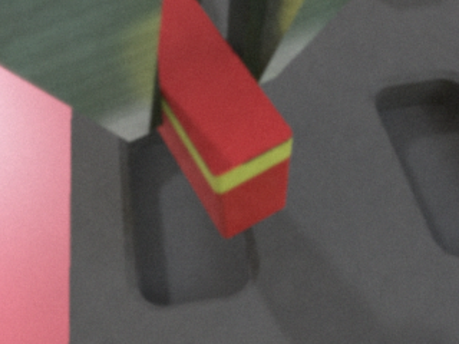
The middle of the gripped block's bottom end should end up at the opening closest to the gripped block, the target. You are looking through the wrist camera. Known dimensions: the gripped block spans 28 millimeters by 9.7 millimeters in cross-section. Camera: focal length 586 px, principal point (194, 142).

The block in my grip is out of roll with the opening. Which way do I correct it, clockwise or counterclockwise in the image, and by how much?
Clockwise, by 20°.

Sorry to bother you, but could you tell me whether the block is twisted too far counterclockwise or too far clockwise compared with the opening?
Counterclockwise

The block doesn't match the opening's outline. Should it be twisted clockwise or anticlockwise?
clockwise

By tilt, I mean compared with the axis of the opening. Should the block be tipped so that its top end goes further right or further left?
right

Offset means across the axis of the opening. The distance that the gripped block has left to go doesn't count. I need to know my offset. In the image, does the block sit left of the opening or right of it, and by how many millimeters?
Right of it, 4.5 mm

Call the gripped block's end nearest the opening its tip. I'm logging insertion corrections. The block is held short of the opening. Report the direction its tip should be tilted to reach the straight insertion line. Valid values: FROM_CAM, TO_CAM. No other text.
TO_CAM

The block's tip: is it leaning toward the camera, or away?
away
